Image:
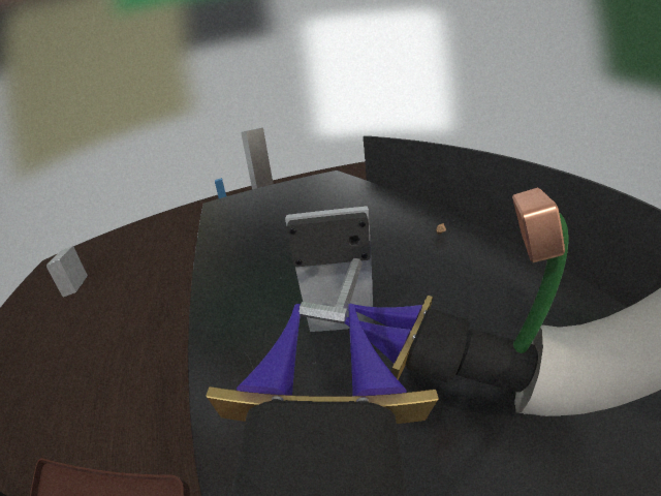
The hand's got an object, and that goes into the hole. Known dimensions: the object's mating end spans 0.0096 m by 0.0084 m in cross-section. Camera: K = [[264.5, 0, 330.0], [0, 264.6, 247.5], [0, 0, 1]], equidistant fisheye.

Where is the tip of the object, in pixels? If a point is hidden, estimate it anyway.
[356, 262]
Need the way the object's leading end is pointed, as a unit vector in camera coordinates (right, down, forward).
[0.25, -0.43, 0.87]
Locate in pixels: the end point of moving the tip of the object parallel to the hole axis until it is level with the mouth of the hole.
[354, 247]
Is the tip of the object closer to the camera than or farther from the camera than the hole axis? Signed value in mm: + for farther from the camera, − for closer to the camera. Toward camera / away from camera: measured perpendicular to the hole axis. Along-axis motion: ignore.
7.2
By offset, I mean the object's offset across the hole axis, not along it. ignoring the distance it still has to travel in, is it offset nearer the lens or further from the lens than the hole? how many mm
further from the lens, 7.2 mm
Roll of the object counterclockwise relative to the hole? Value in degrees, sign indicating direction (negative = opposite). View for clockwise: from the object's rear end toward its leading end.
-6.2
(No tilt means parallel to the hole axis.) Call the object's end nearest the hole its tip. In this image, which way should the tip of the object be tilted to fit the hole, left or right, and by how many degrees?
Left, 13.7 degrees
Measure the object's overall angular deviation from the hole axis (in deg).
14.4°
